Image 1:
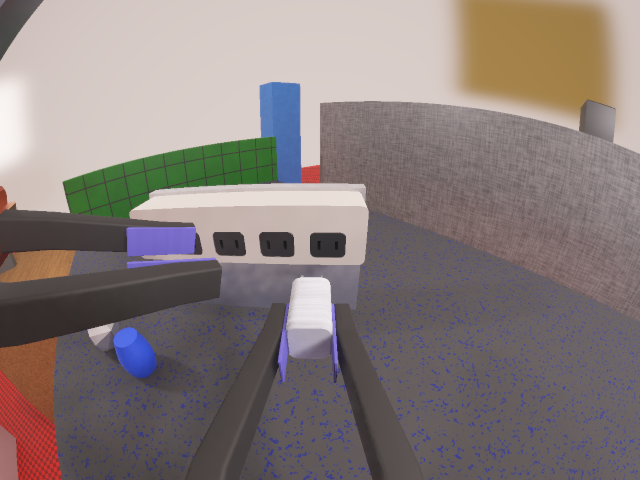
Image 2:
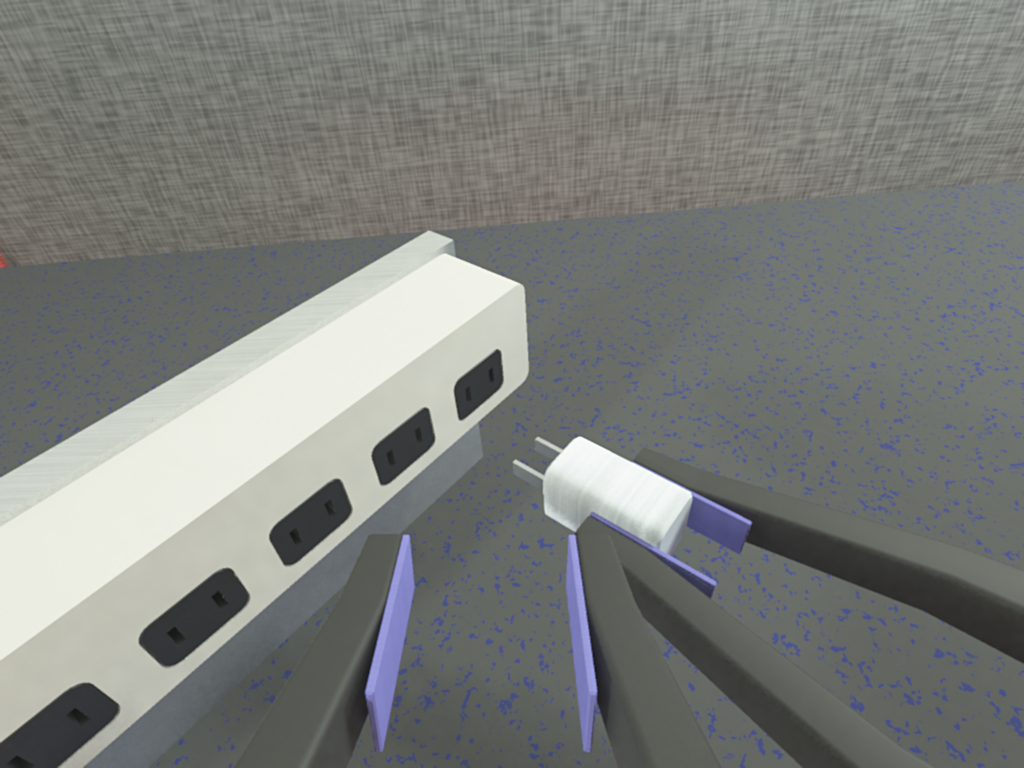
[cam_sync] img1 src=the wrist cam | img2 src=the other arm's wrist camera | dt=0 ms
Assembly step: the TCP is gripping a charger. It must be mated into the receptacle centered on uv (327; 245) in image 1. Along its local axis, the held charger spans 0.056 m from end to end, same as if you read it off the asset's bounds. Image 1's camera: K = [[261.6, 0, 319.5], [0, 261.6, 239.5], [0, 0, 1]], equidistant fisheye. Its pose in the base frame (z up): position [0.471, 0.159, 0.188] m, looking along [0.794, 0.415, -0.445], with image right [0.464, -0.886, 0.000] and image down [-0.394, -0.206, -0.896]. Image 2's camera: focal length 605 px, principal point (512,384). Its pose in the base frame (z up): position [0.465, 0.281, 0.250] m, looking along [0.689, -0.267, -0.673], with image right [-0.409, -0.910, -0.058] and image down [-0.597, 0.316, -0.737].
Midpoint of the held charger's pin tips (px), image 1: (312,279)
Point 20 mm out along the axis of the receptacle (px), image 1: (327,259)
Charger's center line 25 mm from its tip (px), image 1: (311,303)
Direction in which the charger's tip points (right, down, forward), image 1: [0.00, -0.44, 0.90]
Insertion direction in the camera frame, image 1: [0.02, -0.44, 0.90]
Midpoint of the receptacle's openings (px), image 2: (480,385)
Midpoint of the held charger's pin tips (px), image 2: (525,454)
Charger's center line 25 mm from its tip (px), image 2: (586,488)
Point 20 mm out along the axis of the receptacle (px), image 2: (522,407)
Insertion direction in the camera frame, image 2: [-0.77, -0.40, 0.50]
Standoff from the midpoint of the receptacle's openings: 29 mm
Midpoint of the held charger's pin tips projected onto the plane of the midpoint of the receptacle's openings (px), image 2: (464,419)
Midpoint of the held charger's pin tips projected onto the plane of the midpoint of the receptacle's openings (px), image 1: (314,256)
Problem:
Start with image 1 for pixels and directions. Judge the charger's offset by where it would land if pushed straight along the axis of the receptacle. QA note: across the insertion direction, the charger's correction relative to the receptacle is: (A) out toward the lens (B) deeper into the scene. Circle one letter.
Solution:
A
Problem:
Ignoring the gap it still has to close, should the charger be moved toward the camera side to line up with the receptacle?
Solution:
Yes
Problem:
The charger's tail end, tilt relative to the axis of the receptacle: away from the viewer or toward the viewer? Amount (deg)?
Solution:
0°
